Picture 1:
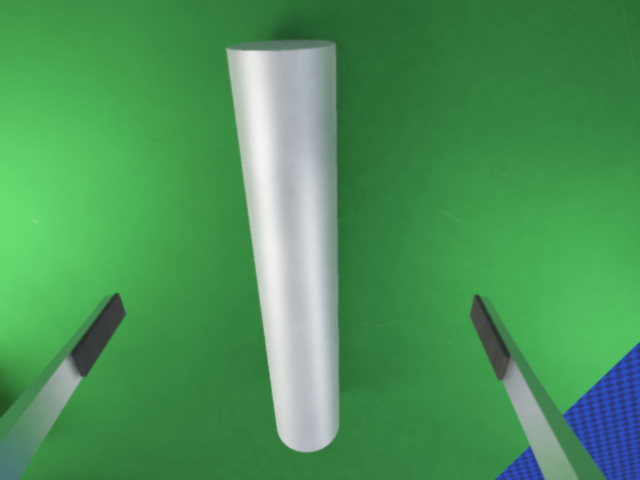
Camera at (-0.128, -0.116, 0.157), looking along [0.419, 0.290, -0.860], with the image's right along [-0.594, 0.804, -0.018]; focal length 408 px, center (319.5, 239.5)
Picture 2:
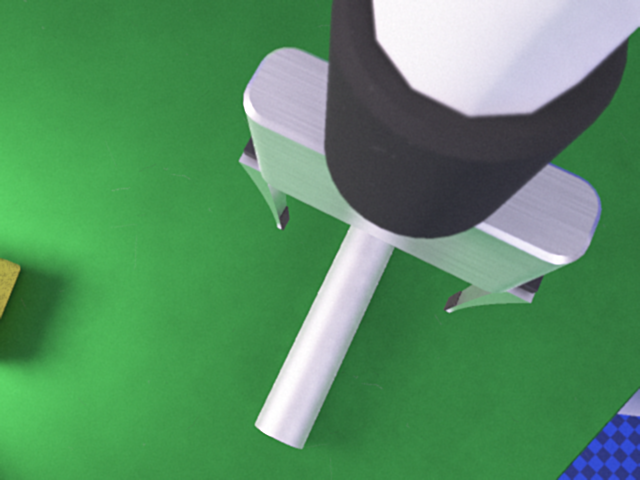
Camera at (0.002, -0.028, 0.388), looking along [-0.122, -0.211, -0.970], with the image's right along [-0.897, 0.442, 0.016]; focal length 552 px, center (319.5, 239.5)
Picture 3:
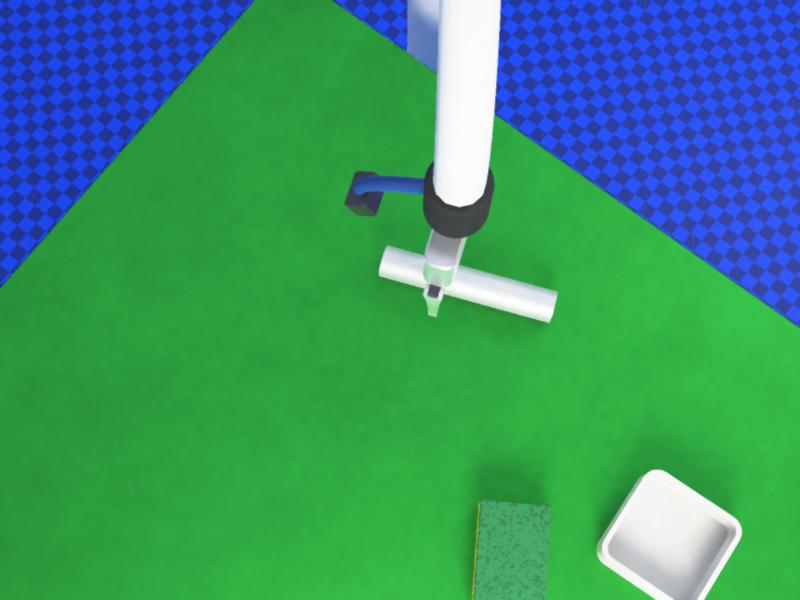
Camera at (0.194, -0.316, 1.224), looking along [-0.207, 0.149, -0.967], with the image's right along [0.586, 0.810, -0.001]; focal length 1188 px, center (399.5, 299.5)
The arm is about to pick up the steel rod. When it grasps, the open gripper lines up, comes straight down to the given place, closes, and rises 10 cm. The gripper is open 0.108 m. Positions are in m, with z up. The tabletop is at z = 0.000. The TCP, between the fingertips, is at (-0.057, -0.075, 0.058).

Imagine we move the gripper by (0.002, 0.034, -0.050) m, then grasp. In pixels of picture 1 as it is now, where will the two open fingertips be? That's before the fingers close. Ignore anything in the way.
(243, 270) and (488, 270)

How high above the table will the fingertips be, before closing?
0.009 m

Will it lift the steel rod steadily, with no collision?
Yes.

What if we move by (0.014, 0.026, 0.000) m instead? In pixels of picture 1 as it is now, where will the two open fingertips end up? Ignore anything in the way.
(177, 364) and (492, 366)

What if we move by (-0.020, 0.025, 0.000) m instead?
(224, 300) and (578, 301)

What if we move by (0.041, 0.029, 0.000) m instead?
(154, 408) and (443, 410)
